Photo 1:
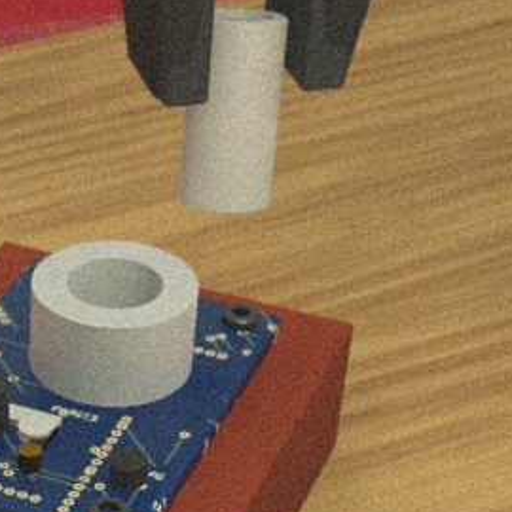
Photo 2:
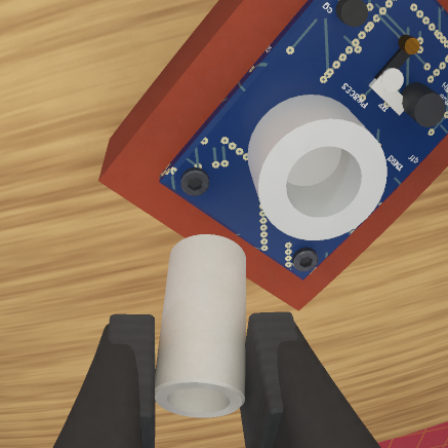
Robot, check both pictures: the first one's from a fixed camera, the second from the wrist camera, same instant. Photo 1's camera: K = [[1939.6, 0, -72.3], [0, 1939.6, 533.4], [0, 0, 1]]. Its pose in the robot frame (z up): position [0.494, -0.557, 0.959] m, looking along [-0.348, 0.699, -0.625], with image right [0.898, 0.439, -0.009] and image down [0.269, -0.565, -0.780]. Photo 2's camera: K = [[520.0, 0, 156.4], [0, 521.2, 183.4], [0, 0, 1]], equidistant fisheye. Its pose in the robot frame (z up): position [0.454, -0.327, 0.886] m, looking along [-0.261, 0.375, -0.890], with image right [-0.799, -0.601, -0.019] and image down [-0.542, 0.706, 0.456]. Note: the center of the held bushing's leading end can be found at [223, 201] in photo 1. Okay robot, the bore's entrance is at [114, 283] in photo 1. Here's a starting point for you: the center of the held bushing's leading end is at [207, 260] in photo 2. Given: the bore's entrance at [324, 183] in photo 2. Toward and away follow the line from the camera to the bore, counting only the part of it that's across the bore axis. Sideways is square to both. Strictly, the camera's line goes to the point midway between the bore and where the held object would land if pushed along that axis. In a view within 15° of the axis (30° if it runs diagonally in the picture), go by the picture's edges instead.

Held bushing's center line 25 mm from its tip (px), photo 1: [237, 44]
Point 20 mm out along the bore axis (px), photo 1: [121, 168]
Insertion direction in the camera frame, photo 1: [0.01, 0.78, 0.63]
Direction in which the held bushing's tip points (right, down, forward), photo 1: [-0.03, 0.92, 0.39]
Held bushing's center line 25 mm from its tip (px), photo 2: [200, 376]
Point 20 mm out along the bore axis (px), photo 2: [356, 240]
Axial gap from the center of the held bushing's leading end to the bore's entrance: 3.8 mm
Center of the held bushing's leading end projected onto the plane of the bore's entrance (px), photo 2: [206, 249]
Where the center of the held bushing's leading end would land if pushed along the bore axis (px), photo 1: [221, 221]

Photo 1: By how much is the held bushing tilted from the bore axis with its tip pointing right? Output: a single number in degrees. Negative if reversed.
0

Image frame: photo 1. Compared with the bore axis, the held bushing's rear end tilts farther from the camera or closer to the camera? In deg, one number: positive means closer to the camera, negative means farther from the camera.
-16

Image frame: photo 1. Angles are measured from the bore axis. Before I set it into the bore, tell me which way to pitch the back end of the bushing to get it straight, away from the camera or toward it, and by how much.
Toward the camera by 16°

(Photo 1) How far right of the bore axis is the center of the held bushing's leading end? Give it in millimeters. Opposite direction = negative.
16.1

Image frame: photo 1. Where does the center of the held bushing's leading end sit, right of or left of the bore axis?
Right

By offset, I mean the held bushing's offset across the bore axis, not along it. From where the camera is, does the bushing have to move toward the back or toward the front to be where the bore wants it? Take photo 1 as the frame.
front

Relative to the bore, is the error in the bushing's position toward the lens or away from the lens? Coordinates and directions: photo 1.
Away from the lens

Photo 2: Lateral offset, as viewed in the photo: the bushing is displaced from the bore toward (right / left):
Left
